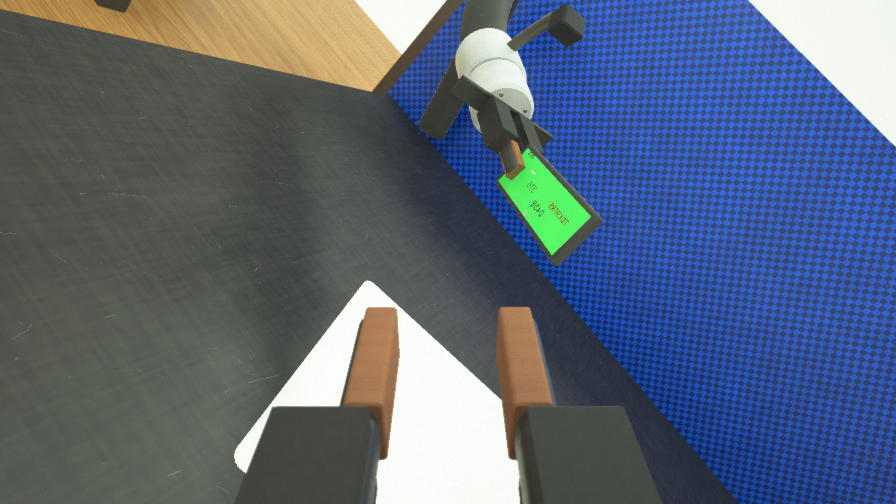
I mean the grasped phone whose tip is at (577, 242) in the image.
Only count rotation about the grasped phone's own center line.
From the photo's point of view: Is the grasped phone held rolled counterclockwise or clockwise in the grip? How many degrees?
clockwise, 7 deg

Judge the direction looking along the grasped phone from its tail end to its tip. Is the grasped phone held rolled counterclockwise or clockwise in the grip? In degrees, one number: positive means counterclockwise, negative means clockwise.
7

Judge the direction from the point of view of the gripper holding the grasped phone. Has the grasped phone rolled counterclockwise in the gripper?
yes

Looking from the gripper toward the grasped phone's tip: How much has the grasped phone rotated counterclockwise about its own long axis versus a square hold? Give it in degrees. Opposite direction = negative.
7

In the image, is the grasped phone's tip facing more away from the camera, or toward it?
toward
